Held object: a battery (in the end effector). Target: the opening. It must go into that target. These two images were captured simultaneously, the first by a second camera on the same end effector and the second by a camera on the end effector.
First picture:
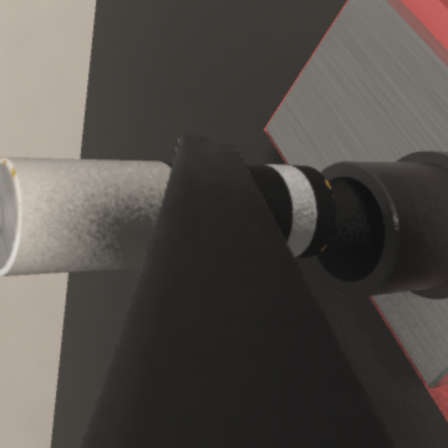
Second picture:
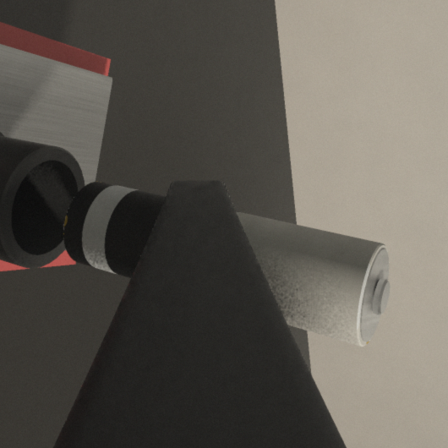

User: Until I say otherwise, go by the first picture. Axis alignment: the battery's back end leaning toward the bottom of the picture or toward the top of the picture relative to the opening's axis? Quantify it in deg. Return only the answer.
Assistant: 0.8 degrees up

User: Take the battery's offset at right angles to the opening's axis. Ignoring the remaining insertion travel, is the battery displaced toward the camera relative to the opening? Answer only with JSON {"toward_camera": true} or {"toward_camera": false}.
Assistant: {"toward_camera": false}

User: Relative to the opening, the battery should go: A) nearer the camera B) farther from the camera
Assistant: A
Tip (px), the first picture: (305, 210)
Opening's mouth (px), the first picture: (344, 228)
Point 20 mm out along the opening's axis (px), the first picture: (247, 234)
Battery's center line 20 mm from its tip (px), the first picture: (200, 212)
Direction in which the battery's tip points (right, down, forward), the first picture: [0.83, 0.08, 0.55]
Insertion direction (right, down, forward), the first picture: [0.83, 0.06, 0.55]
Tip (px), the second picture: (89, 221)
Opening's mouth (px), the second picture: (46, 207)
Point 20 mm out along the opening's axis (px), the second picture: (140, 230)
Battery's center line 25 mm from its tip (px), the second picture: (216, 254)
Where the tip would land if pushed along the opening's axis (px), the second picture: (57, 213)
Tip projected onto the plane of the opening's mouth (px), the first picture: (338, 209)

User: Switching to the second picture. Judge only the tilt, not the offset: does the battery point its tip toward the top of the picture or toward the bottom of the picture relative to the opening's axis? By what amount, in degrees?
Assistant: 0.3 degrees up
